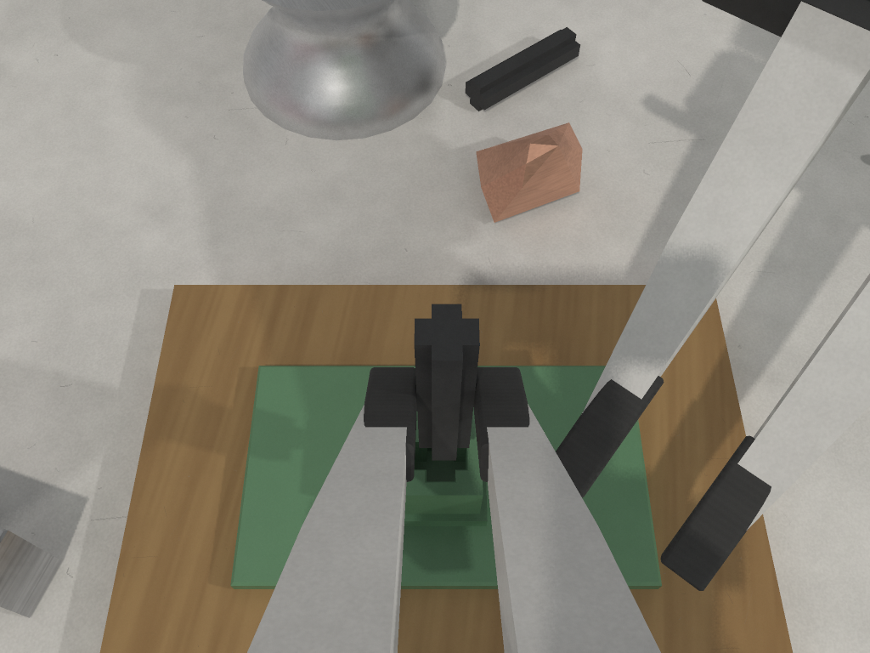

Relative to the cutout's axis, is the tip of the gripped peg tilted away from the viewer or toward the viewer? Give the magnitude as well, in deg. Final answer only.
0°
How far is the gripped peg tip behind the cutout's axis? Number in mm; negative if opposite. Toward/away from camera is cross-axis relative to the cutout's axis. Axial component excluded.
0.1
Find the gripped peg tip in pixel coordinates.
(444,436)
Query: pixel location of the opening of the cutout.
(440,455)
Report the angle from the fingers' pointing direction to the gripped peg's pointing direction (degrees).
53°
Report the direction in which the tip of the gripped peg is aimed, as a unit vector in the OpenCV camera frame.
[0.00, 0.51, 0.86]
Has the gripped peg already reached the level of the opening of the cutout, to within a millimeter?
No
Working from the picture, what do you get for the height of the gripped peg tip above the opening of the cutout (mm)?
12.5 mm
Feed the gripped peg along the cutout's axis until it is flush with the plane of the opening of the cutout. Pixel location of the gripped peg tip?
(443,455)
